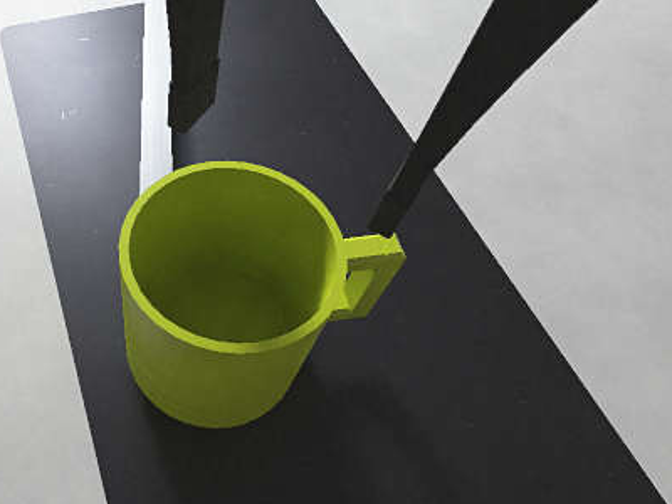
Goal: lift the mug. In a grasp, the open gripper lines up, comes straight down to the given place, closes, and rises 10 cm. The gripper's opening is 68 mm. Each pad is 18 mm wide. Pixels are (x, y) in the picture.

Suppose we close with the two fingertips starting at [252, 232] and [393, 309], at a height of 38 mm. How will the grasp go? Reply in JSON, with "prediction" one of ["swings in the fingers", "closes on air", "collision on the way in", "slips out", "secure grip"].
{"prediction": "collision on the way in"}
